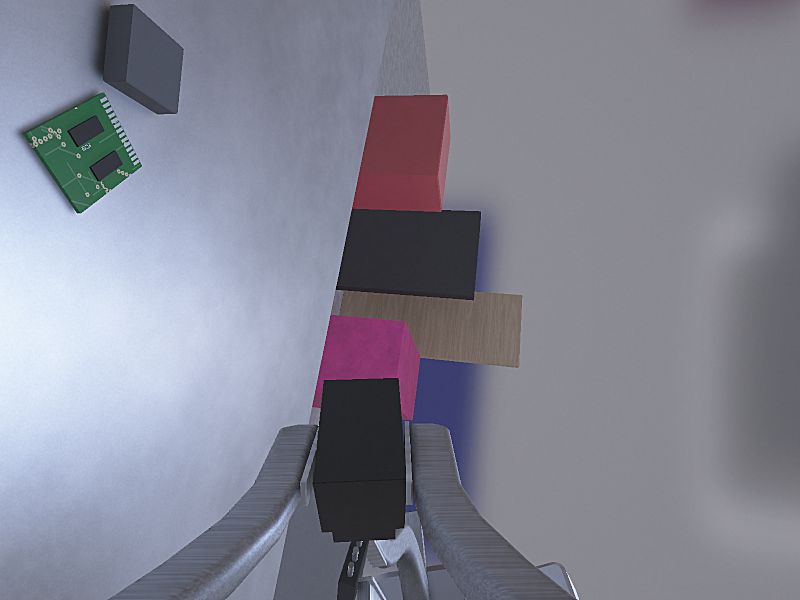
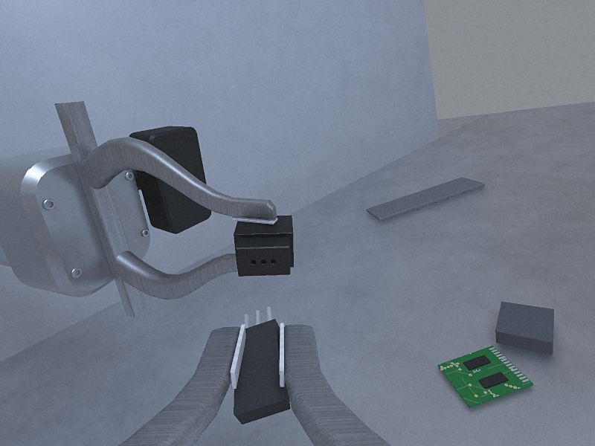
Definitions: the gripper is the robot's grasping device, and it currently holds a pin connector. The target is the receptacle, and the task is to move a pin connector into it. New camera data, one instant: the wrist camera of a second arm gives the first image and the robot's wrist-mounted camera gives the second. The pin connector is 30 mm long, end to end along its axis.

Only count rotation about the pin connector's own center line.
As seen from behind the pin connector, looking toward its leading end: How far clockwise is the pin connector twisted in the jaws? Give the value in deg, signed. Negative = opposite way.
-17
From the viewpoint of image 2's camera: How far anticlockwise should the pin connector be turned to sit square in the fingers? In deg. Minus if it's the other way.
-17
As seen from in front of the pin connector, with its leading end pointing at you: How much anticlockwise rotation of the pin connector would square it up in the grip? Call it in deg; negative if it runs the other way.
17
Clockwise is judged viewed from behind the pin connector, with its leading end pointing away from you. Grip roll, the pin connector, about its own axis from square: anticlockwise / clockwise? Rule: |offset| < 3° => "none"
anticlockwise
